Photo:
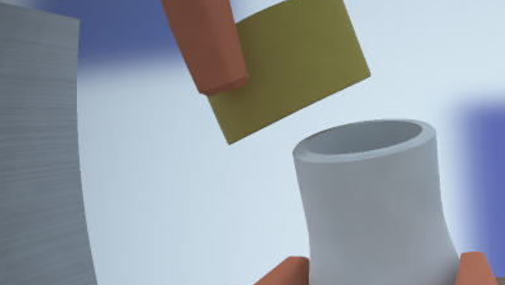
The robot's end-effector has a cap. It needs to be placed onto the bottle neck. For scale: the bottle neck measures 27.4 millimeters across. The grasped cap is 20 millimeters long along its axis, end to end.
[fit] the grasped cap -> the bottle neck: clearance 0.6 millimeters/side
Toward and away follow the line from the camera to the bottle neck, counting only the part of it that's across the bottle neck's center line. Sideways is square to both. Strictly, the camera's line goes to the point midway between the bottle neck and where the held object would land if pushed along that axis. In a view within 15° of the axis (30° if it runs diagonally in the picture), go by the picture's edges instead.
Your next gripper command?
Tilt the cap's rear end 15.1 degrees right and 7.1 degrees to the near side, pivoting on its leading end. Move the cap 12 mm right and 14 mm to the near side. Then guide it straight on.
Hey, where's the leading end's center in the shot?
(299, 108)
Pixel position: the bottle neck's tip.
(363, 135)
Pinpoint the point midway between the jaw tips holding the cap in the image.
(282, 66)
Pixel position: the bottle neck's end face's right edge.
(430, 125)
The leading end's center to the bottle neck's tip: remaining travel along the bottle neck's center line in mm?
5 mm
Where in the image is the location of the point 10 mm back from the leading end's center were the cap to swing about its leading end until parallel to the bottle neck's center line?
(293, 62)
